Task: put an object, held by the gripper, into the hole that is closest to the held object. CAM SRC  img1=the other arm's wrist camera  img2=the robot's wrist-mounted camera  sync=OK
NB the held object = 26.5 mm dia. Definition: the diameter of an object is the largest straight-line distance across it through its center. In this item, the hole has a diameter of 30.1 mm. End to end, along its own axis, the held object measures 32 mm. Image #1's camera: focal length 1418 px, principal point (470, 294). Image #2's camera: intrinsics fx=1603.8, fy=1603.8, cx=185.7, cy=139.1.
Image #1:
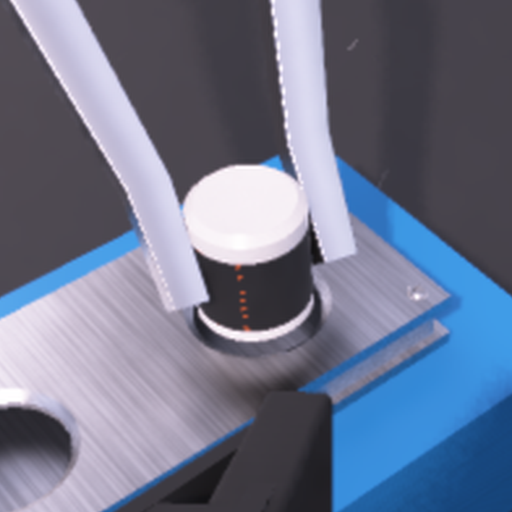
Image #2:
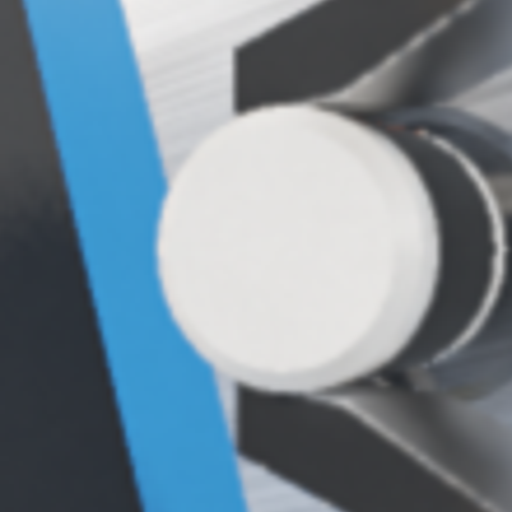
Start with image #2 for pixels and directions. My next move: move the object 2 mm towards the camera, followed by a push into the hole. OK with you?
Yes. It's already straight, so go ahead.

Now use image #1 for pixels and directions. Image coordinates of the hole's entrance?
(257, 303)

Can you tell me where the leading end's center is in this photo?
(256, 304)

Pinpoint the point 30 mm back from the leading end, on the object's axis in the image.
(245, 206)

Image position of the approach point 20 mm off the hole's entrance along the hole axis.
(250, 240)

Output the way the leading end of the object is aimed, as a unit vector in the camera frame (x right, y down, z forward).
[-0.03, 0.70, 0.71]

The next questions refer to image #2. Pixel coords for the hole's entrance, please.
(415, 256)

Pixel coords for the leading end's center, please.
(389, 248)

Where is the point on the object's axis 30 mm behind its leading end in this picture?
(286, 248)

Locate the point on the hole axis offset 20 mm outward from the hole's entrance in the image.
(353, 257)

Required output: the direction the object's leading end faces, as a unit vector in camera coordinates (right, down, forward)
[0.43, 0.06, 0.90]

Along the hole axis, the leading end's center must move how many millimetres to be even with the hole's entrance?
2 mm

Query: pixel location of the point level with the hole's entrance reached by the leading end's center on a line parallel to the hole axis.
(396, 248)

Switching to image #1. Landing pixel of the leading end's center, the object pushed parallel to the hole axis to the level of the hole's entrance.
(257, 310)

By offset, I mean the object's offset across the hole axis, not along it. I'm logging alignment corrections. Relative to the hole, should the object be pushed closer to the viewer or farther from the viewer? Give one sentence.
It should be pushed farther from the viewer.

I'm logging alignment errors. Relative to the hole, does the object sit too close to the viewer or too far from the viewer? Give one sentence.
It sits too close to the viewer.
